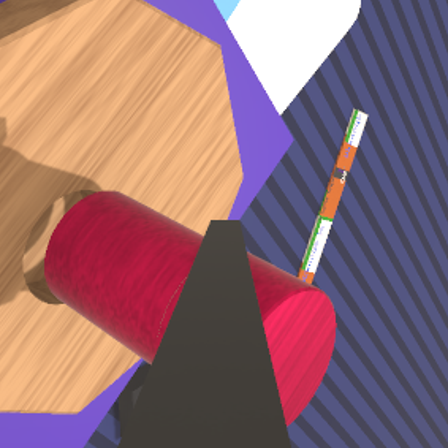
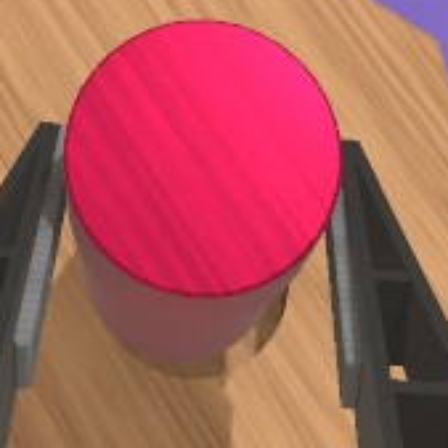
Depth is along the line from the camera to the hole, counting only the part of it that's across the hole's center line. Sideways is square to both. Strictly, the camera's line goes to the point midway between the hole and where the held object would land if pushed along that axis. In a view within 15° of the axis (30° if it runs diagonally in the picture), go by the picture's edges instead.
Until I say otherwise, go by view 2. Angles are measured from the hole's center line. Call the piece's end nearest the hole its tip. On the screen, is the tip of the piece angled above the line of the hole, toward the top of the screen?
Yes

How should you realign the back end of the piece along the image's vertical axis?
Tilt it up

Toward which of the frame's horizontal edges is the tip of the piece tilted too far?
Toward the top edge

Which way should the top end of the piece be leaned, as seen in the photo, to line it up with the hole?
Left

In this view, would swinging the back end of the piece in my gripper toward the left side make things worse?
No

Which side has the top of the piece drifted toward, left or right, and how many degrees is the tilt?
Right, 1.5°

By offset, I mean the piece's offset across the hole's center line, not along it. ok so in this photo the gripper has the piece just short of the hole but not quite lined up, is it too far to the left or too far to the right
too far to the left

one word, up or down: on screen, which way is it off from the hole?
up

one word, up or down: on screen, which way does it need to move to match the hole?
down

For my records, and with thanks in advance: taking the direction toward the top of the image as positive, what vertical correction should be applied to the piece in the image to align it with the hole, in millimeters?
-1 mm
